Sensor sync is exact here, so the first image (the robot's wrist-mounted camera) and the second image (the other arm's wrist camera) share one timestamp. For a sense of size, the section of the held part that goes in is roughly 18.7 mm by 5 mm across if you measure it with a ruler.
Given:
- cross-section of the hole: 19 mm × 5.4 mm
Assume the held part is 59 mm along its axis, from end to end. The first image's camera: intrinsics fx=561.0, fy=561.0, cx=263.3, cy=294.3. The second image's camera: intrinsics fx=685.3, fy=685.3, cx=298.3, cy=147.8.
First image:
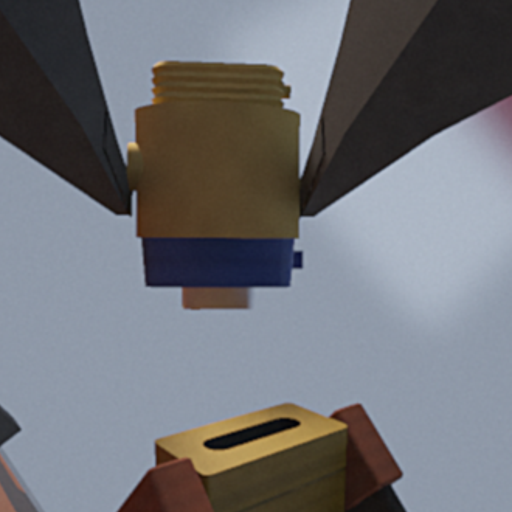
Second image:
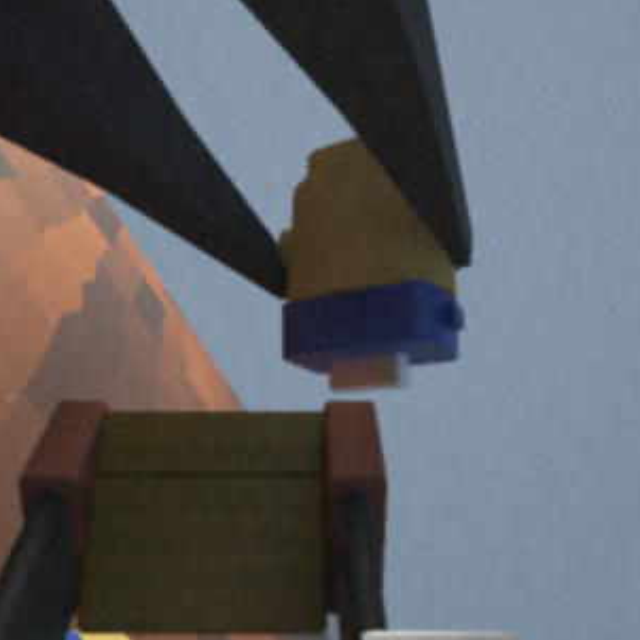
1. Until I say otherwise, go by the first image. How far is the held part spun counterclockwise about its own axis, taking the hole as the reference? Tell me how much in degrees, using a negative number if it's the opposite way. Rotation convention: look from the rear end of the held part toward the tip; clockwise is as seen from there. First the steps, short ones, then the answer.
Across its tip, its midline runs from (183, 308) to (252, 308)
Matched to the hole, that would run from (188, 311) to (245, 306)
So it's rolled about 34° clockwise
So: -34
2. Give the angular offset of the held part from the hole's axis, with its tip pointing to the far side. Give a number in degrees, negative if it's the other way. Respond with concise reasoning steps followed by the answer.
Tip at (218, 308)
50 mm back along its center line: (218, 107)
If it were straight, that would be at (217, 104)
The difference has a component of 2.6 px to the far side
At about 0.74 px/mm, that's 2.6 / 0.74 = 3.5 mm
Its rear end leans asin(3.5 / 50) = 4° that way, so its tip points to the near side
So: -4
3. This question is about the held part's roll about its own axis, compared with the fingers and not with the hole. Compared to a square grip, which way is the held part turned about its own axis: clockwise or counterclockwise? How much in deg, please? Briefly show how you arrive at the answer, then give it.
Across its tip, its midline runs from (183, 308) to (252, 308)
Square in the fingers, that would run from (183, 308) to (252, 308)
So it's rolled about 0°
So: 0 deg
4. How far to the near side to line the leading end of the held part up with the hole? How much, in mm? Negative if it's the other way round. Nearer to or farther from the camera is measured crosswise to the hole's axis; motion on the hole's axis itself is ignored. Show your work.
The first image: tip at (218, 308), hole at (254, 432)
The second image: tip at (368, 388), hole at (218, 418)
Let g be the gap along the axis, d the offset away from the first image's camera, and s the offset to the right in the first image
s ≈ -7.1 mm
In the first image it looks 30.6 mm out along the axis: 0.92 g + 0.38 d + 0.02 s = 30.6
In the second image it looks 30.8 mm across the axis (right is positive): 0.67 d + 0.74 s = 30.8
Solving: g = 11.2 mm, d = 53.8 mm
So: 53.8
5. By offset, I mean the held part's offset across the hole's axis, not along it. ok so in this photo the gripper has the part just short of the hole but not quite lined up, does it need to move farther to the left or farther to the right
farther to the right
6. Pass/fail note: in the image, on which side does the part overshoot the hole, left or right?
Left
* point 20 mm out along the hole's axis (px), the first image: (254, 312)
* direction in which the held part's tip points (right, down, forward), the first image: [-0.01, 1.00, 0.08]
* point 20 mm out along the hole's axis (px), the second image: (225, 279)
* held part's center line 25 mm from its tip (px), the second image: (367, 274)
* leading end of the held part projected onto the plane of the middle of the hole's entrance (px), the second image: (371, 445)
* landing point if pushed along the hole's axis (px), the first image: (218, 350)
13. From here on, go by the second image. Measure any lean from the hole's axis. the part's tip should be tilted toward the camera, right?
no
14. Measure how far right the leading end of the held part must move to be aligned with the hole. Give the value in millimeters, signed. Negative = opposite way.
-25.1
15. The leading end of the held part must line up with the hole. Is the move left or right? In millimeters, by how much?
25.1 mm left
